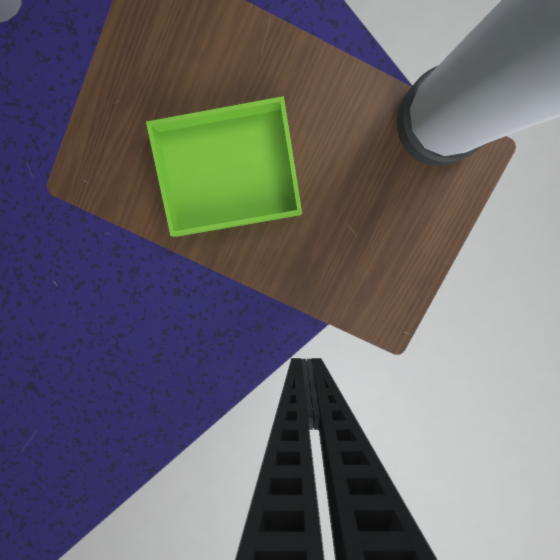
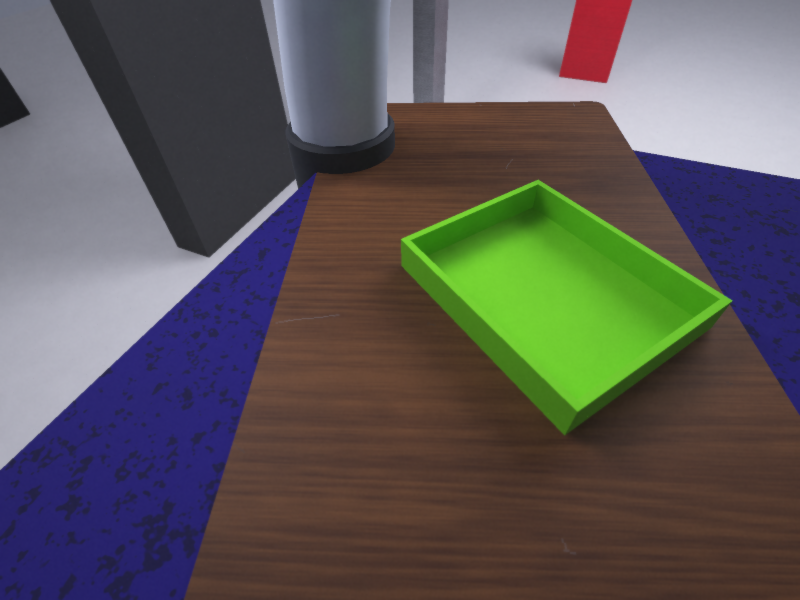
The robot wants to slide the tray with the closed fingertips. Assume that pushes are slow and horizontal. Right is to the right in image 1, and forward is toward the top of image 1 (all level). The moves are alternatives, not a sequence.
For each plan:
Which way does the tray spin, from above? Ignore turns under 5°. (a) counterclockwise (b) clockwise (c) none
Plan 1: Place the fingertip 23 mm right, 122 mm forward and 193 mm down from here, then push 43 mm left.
c
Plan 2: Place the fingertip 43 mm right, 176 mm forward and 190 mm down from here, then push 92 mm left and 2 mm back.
a
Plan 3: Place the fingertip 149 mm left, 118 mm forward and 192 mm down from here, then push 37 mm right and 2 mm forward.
c
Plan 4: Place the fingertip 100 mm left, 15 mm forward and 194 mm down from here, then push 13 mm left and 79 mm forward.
b
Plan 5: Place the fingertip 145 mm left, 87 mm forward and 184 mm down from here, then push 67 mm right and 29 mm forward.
c
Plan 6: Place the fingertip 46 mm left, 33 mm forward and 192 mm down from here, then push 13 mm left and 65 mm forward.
c
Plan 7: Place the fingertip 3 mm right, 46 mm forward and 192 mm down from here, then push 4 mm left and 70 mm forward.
a
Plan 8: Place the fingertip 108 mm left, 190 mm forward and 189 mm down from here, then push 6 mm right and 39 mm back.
a
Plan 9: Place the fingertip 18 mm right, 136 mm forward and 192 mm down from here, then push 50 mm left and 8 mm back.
c
